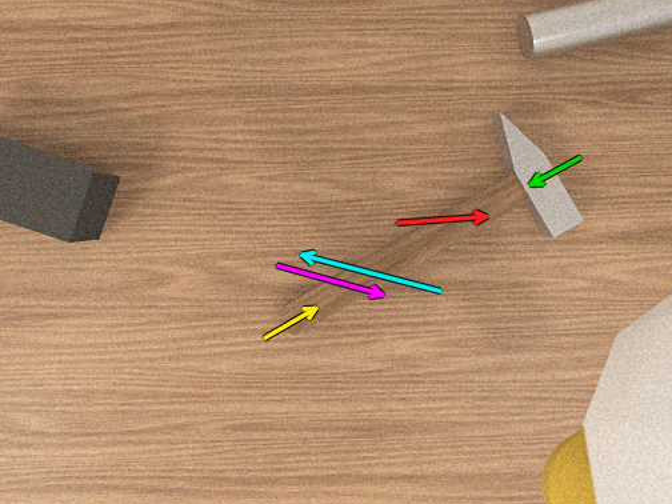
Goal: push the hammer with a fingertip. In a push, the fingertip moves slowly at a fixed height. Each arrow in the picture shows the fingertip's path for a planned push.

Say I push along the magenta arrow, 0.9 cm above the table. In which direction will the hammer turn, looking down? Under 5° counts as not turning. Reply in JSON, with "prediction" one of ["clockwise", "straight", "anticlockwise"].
{"prediction": "anticlockwise"}
